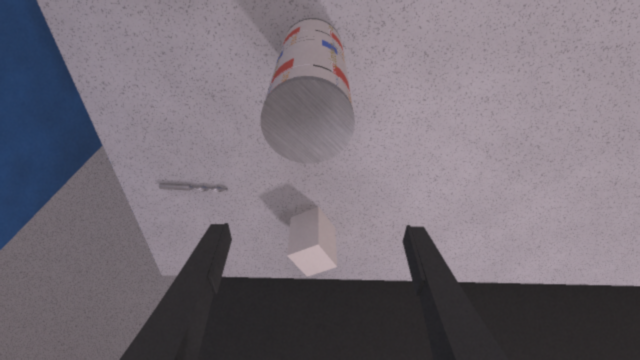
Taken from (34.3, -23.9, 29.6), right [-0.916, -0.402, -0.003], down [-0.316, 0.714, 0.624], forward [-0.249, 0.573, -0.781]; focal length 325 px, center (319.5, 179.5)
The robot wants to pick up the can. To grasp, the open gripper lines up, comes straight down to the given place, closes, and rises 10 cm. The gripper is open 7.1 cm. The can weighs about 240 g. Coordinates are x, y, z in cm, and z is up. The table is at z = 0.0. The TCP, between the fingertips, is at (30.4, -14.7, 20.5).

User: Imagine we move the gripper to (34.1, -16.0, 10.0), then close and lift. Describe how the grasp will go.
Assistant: A finger hits the can on the way in.
